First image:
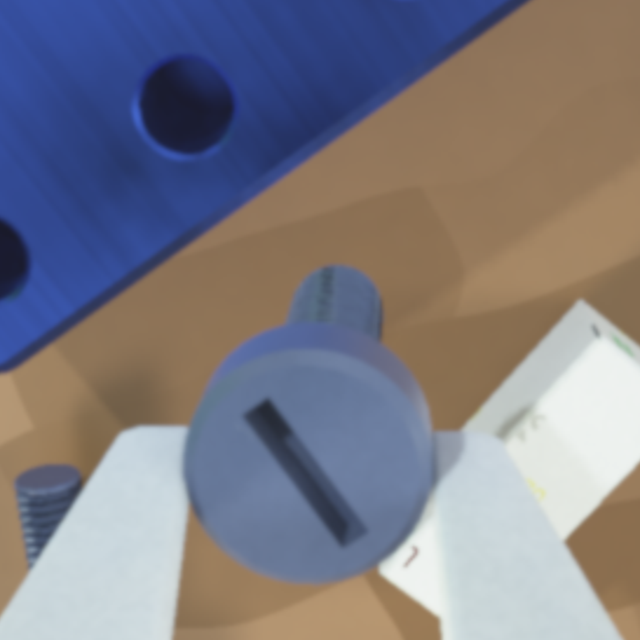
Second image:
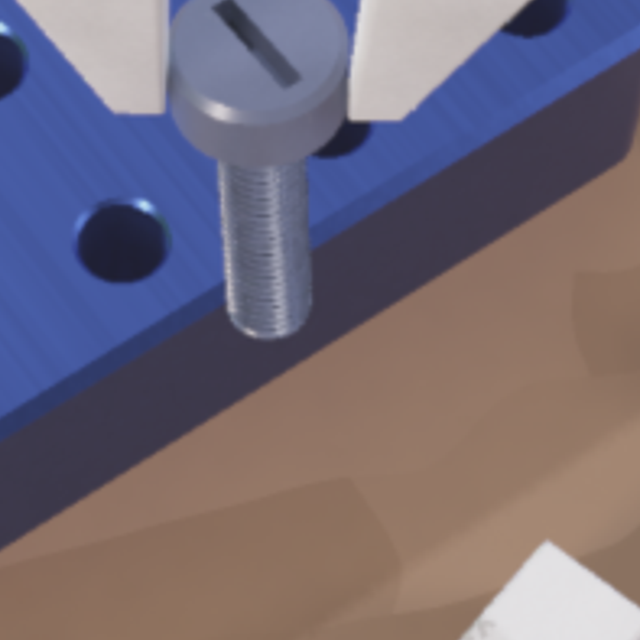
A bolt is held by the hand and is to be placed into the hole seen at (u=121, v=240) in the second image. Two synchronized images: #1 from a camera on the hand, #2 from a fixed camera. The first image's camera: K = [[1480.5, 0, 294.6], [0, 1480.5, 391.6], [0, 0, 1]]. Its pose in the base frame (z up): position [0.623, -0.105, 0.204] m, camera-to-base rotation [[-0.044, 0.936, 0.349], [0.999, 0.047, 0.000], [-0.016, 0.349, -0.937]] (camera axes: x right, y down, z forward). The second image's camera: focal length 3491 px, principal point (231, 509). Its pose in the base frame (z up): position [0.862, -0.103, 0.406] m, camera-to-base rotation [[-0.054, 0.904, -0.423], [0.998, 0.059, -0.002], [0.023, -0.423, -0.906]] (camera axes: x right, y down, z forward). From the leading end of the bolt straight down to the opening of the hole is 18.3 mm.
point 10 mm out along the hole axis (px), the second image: (121, 199)
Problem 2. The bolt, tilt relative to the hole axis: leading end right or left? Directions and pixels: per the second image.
right
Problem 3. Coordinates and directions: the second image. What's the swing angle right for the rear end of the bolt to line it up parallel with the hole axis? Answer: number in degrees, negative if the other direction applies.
3
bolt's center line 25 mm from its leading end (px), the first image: (325, 373)
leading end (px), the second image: (269, 304)
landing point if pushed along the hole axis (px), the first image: (336, 262)
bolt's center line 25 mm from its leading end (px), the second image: (263, 185)
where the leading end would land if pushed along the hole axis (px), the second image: (264, 377)
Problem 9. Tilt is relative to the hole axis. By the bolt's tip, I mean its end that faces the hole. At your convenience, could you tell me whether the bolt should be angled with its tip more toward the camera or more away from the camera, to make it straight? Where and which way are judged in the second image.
Away
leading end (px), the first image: (337, 307)
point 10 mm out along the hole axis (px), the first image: (178, 123)
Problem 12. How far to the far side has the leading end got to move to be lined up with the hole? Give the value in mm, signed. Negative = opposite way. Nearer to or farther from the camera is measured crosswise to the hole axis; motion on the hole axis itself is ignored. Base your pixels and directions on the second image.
18.2
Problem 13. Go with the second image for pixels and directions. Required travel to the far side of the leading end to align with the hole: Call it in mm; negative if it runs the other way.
18.2
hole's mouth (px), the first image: (185, 108)
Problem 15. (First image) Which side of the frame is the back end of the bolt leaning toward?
Left
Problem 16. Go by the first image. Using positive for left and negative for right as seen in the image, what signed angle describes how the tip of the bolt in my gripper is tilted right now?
-3°
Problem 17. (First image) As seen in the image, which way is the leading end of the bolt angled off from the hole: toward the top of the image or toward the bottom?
bottom
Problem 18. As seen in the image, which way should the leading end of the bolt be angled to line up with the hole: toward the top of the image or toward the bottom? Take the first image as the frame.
top
